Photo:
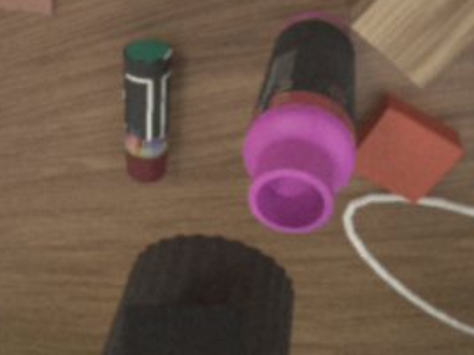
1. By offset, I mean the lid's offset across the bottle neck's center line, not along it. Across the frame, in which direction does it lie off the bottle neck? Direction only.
left
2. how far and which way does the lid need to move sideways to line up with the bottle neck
12.1 mm right
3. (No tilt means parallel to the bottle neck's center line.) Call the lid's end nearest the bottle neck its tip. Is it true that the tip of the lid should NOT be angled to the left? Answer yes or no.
yes
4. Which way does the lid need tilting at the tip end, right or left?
Right
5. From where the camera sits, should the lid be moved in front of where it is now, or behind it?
behind
